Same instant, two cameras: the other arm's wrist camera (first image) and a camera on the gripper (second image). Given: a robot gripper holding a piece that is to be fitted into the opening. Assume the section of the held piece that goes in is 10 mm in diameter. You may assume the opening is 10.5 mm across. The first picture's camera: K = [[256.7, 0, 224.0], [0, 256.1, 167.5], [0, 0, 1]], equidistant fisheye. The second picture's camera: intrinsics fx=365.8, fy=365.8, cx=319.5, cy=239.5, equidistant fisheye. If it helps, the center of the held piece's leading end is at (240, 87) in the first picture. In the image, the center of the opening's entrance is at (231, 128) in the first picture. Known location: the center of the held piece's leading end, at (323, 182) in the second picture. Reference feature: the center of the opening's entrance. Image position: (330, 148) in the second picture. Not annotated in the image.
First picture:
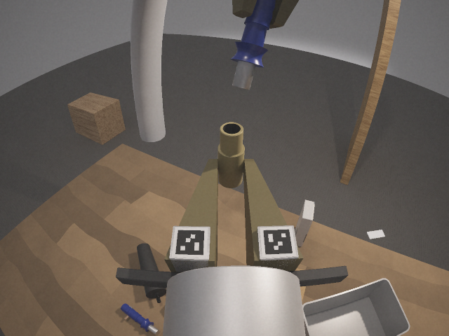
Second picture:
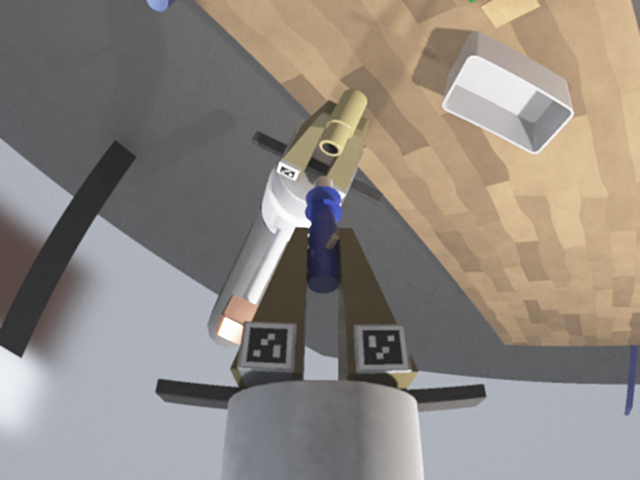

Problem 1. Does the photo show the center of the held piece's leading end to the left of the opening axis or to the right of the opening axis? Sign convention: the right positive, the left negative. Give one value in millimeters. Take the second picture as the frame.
4.9

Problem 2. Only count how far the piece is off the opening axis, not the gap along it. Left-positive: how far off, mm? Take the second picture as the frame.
-4.9 mm

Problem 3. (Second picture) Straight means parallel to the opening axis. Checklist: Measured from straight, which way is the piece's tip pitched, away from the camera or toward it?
The tip is pitched 26° away from the camera.

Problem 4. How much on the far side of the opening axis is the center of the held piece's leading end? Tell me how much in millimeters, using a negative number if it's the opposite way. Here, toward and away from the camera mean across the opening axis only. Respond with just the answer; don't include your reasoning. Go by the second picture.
-4.1

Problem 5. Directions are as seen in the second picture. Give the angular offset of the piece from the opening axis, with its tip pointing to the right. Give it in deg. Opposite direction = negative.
-15

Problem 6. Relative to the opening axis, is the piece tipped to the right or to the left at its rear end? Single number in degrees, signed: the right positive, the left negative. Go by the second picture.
15

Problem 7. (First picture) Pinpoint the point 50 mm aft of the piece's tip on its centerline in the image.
(262, 3)

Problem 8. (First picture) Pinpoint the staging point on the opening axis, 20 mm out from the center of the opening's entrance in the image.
(232, 99)

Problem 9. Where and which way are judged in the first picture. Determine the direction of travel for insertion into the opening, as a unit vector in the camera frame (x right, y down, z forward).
[0.00, 0.70, 0.71]

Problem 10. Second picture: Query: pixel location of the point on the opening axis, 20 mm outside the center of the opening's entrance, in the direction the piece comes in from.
(317, 175)

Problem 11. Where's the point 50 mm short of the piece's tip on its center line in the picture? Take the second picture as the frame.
(323, 253)

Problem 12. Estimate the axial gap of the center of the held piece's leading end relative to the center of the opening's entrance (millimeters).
24.8 mm

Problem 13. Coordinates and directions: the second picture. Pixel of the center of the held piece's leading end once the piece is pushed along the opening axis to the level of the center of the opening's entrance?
(339, 148)

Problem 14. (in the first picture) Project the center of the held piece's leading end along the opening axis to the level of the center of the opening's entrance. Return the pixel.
(239, 124)

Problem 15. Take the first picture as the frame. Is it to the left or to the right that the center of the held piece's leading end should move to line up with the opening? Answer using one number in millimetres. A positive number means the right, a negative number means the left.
-4.4

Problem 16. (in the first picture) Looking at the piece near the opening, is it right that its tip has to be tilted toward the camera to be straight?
No

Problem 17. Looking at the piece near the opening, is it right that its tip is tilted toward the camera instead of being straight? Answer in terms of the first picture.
Yes
